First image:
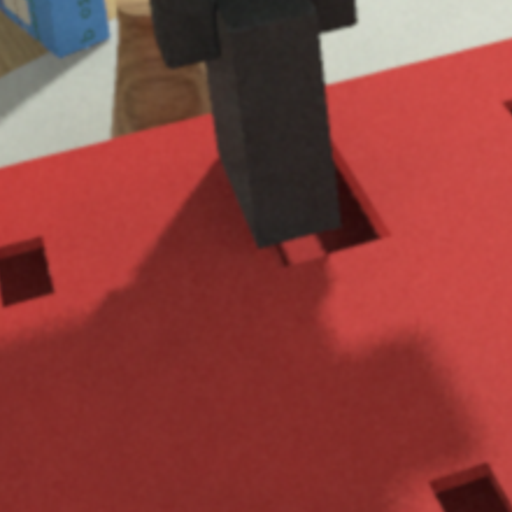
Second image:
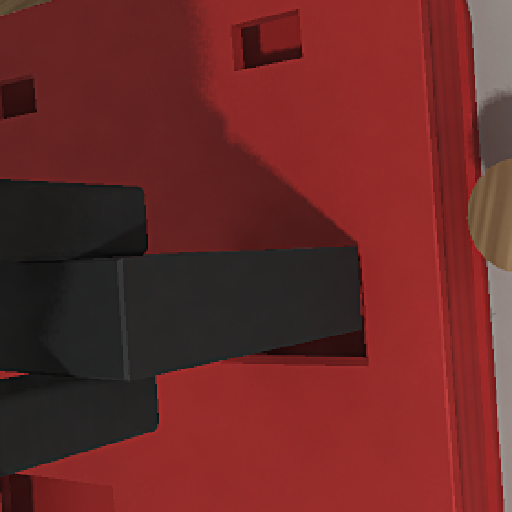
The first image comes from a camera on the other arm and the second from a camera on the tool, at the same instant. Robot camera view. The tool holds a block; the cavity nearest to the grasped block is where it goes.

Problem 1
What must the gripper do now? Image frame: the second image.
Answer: Move the block 4.3 mm down in the image and 3.5 mm farther from the camera. Then push it straight in.
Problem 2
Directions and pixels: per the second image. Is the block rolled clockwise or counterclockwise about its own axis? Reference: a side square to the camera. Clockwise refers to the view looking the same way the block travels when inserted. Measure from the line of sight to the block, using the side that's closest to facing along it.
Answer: Clockwise
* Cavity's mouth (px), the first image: (303, 193)
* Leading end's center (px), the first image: (276, 189)
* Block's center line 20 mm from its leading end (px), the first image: (265, 100)
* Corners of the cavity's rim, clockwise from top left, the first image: (233, 157), (320, 134), (381, 233), (284, 261)
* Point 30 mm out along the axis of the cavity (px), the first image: (288, 56)
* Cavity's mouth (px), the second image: (286, 311)
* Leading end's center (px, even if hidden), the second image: (295, 287)
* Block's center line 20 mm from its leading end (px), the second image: (206, 298)
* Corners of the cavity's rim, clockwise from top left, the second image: (218, 268), (354, 261), (361, 358), (225, 356)
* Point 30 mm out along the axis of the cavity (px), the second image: (143, 335)
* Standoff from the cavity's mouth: 0.4 mm
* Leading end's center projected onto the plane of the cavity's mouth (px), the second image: (296, 287)
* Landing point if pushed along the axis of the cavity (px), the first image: (276, 191)
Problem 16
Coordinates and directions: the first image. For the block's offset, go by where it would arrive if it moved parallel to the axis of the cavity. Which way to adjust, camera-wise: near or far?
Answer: Near.
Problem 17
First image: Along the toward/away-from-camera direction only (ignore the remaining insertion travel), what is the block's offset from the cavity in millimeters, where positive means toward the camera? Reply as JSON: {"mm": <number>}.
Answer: {"mm": -1.9}
